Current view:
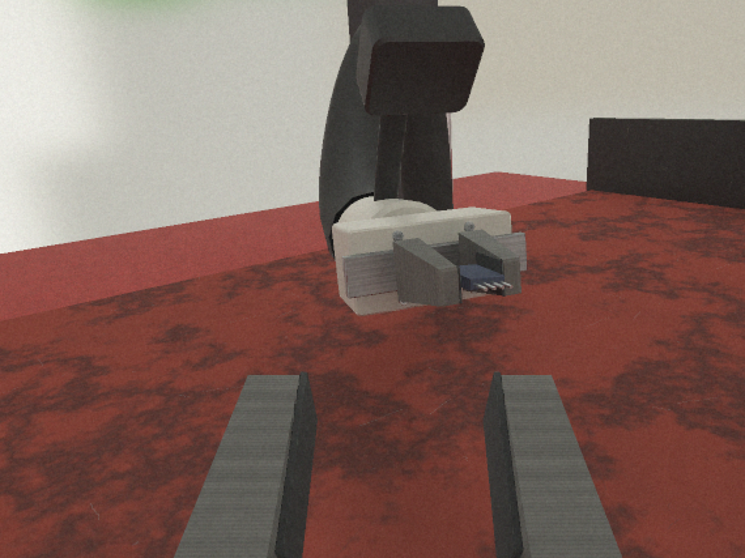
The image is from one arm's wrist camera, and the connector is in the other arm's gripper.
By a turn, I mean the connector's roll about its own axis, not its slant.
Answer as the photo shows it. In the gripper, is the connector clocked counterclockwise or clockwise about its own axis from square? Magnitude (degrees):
5° clockwise
